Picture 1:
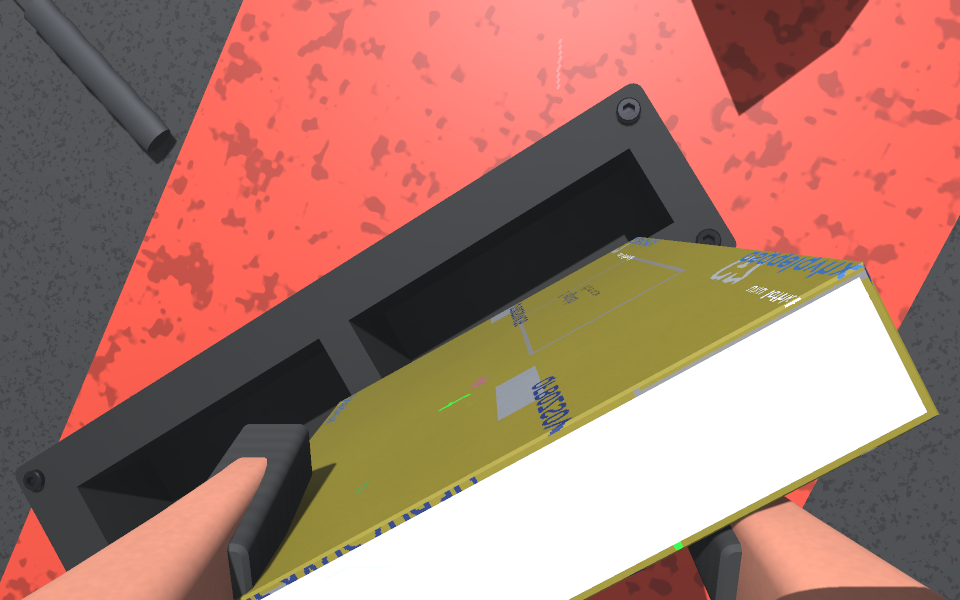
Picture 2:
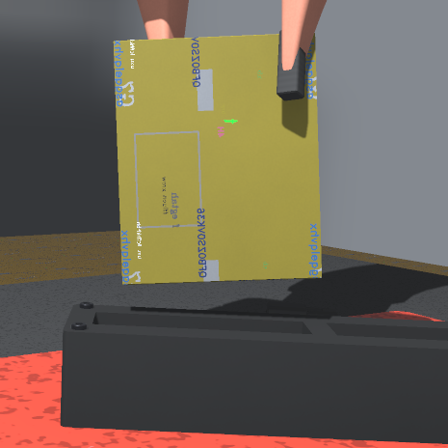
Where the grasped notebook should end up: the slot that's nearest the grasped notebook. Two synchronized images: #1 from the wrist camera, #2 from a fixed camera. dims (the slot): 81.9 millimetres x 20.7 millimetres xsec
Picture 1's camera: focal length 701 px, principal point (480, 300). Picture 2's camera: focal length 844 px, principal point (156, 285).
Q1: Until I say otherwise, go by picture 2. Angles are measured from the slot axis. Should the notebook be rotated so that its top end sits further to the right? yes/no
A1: yes
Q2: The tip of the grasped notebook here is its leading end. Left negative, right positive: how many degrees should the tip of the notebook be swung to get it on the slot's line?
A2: -5°
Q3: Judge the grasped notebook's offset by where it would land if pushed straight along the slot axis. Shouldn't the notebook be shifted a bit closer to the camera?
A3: Yes
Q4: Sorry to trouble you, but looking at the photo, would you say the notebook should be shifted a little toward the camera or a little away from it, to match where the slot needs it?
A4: toward
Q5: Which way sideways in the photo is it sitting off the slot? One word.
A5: right
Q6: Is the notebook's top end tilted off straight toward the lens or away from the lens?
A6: Away from the lens, 8 degrees.
